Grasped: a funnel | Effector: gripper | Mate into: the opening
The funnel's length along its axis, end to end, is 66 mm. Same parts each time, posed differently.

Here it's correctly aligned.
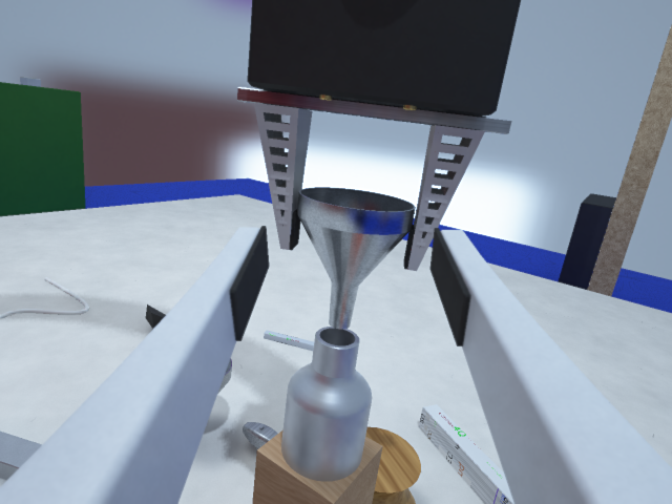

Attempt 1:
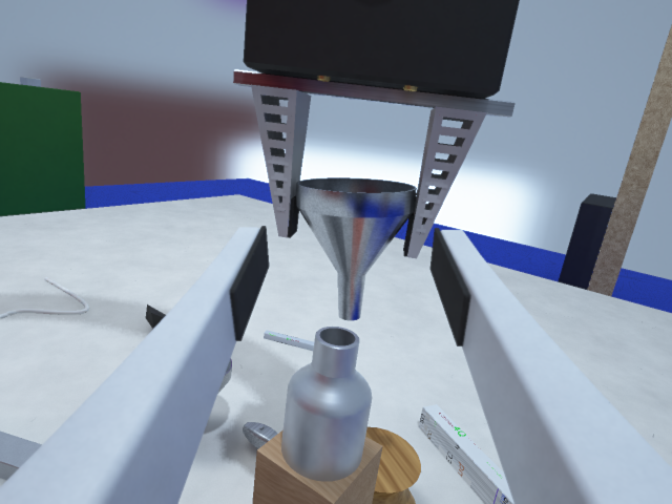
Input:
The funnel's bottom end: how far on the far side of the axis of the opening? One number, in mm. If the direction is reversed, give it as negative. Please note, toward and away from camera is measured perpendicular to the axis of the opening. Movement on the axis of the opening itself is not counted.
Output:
-3.4
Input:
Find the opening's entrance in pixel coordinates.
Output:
(337, 336)
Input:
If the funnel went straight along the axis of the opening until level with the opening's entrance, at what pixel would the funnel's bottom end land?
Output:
(345, 341)
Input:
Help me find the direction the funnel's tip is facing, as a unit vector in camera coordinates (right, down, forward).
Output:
[-0.03, 0.96, 0.27]

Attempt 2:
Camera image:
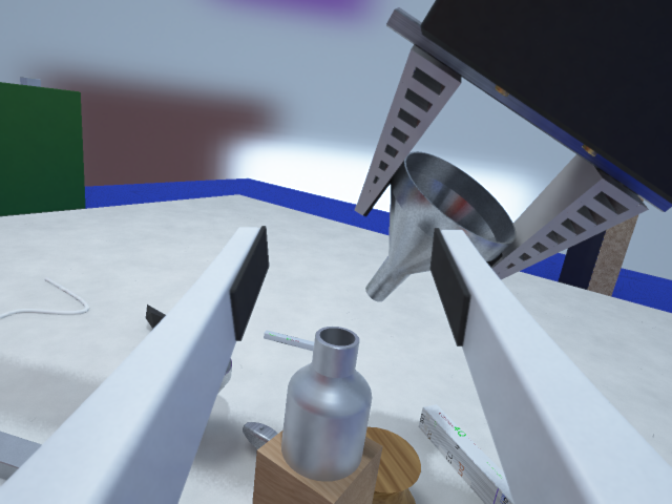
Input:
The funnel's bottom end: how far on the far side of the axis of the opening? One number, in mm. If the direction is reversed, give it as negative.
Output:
-0.7
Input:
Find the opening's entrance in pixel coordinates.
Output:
(337, 336)
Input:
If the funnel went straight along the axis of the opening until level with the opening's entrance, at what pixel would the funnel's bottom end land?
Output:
(367, 342)
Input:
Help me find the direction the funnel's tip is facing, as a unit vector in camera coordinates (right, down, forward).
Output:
[-0.47, 0.67, 0.58]

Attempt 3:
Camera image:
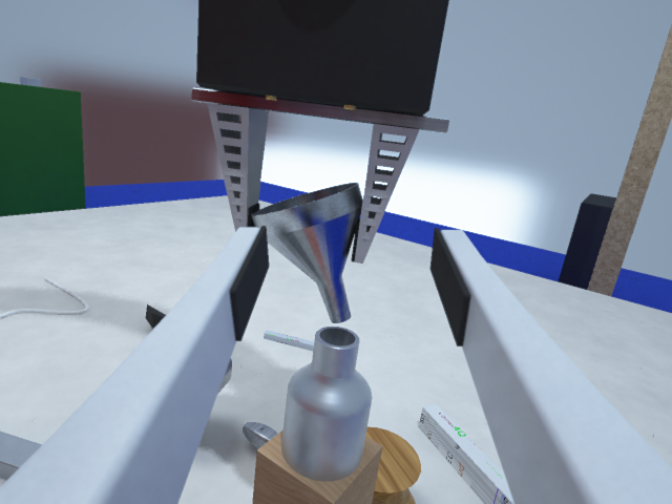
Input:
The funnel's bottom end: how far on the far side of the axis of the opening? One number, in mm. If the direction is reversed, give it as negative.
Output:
5.2
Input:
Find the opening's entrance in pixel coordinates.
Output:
(337, 336)
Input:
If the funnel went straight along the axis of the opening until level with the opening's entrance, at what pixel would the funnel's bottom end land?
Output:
(339, 332)
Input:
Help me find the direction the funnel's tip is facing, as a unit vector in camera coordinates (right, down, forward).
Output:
[0.28, 0.94, 0.21]

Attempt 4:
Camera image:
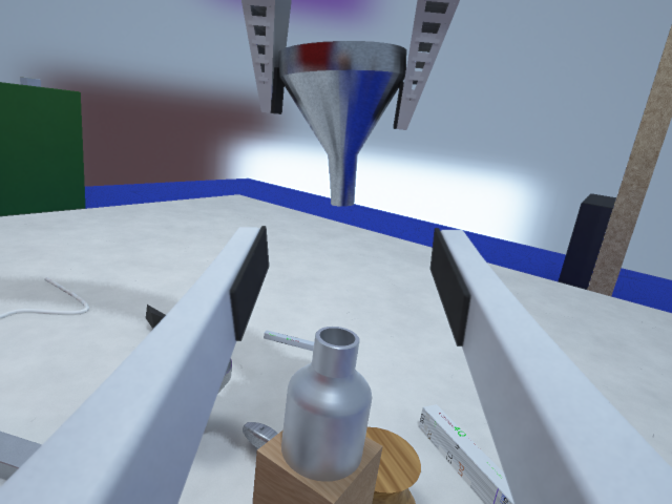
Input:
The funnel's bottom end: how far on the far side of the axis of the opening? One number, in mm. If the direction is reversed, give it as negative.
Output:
0.3
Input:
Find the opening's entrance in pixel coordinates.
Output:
(337, 336)
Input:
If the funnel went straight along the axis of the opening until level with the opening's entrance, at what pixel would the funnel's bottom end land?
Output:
(325, 334)
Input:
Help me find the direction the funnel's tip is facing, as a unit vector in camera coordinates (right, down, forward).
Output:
[0.01, 0.96, 0.27]

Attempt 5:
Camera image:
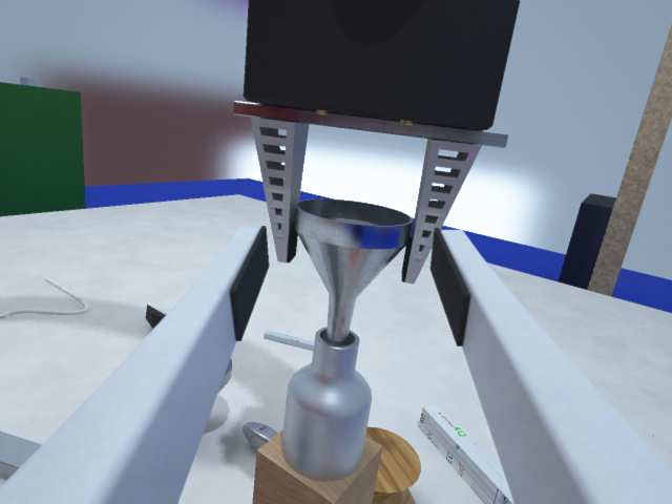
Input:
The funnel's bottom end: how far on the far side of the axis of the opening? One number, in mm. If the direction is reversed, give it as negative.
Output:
-2.2
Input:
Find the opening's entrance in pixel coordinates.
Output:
(337, 336)
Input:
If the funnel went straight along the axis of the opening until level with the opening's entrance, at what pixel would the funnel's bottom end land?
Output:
(336, 338)
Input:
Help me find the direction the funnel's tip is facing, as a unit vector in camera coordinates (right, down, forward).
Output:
[-0.12, 0.95, 0.28]

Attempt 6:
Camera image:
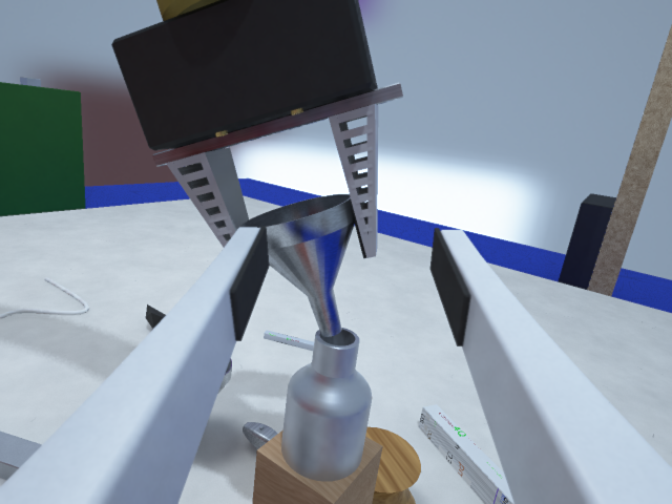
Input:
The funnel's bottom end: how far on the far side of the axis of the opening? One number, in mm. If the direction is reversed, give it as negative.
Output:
0.0
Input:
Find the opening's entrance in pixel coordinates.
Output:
(337, 336)
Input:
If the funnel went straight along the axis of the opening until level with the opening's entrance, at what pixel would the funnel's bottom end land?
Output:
(330, 335)
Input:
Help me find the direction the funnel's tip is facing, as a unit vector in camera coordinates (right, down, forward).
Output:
[0.26, 0.93, 0.25]

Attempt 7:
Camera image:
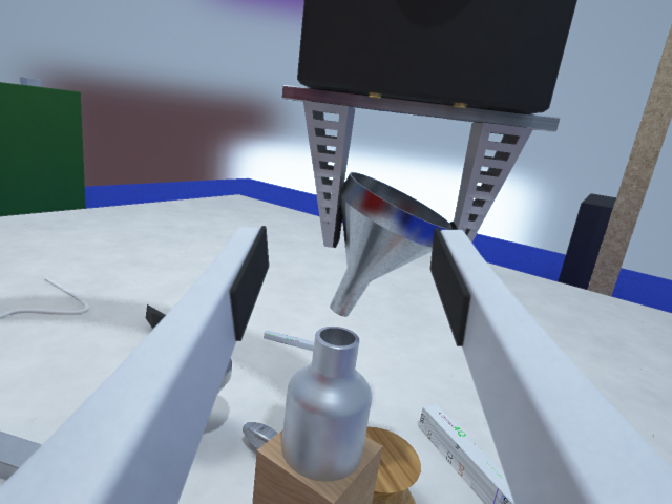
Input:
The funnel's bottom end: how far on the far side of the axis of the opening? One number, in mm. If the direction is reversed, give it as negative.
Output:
4.5
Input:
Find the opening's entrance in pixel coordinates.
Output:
(337, 336)
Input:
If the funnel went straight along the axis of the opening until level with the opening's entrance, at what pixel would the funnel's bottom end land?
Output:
(336, 332)
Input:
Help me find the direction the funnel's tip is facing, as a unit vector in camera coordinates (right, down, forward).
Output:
[-0.44, 0.84, 0.31]
